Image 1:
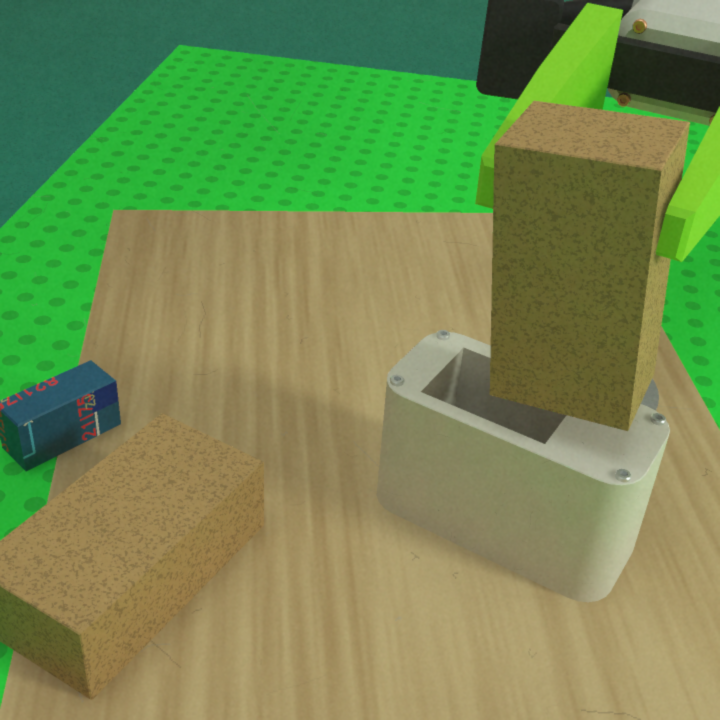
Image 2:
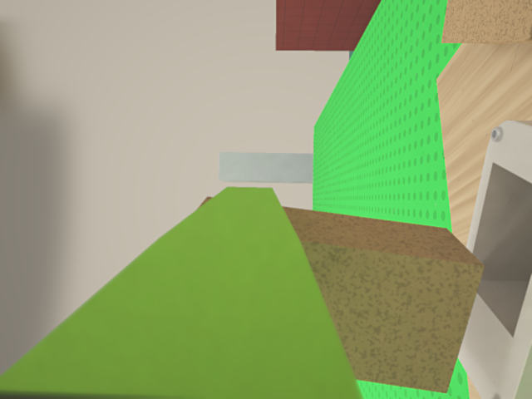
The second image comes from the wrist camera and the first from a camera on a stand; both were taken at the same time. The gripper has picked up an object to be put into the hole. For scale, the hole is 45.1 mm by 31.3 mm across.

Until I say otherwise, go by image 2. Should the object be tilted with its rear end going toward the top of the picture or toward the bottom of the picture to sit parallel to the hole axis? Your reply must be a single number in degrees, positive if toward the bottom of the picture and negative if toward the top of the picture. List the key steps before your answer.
Tip at (447, 305)
30 mm back along its center line: (357, 293)
If it were straight, that would be at (356, 303)
The difference has a component of 10.7 px toward the top of the picture
At about 3.07 px/mm, that's 10.7 / 3.07 = 3.5 mm
Its rear end leans asin(3.5 / 30) = 7° that way, so its tip points toward the bottom of the picture
=> 7
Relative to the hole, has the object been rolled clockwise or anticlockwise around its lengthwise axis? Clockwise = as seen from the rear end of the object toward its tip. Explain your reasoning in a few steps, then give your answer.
Across its tip, its midline runs from (432, 361) to (464, 244)
Matched to the hole, that would run from (430, 357) to (466, 247)
So it's rolled about 5° anticlockwise
=> anticlockwise
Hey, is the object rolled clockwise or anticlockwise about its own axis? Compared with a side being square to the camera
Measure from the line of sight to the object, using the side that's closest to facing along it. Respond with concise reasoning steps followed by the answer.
Across its tip, its midline runs from (432, 361) to (464, 244)
Square to the camera, that would run from (444, 376) to (450, 239)
So it's rolled about 28° clockwise
=> clockwise
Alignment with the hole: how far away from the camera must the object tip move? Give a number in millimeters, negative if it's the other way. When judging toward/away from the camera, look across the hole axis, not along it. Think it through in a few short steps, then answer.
Image 2: tip at (447, 305), hole at (502, 245)
Image 1: tip at (572, 385), hole at (501, 393)
Let g be the gap along the axis, d the offset away from image 2's camera, and s the offset downward in image 2
s ≈ 19.5 mm
In image 2 it looks 16.4 mm out along the axis: 0.87 g + 0.49 d - 0.04 s = 16.4
In image 1 it looks 6.3 mm out along the axis: 0.79 g - 0.59 d + 0.13 s = 6.3
Solving: g = 13.3 mm, d = 11.4 mm
=> -11.4
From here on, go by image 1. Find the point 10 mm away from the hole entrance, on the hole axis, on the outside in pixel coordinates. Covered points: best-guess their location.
(506, 369)
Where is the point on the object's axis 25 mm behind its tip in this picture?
(577, 320)
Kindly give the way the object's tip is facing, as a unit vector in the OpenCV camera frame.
[0.06, 0.80, 0.60]
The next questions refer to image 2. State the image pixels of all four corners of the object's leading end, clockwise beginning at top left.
(447, 228), (485, 265), (447, 393), (419, 334)
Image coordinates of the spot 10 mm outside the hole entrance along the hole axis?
(470, 244)
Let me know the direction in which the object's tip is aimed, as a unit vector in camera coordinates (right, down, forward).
[0.99, 0.13, -0.05]
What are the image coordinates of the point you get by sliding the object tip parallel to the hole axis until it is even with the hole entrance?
(488, 306)
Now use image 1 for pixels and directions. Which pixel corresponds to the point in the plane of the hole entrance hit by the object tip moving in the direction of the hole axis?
(565, 417)
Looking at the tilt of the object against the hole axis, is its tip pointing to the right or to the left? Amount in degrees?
6 deg right
